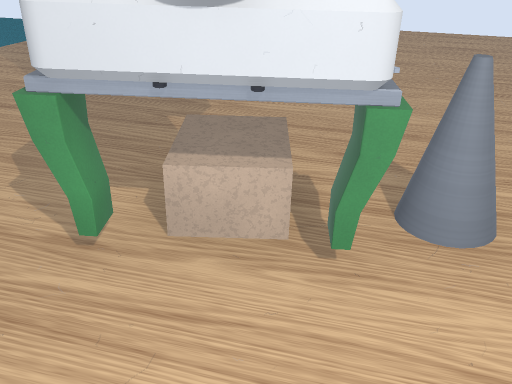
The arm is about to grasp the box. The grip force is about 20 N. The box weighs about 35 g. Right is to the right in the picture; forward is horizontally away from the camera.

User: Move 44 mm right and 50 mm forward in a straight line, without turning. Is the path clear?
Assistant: No
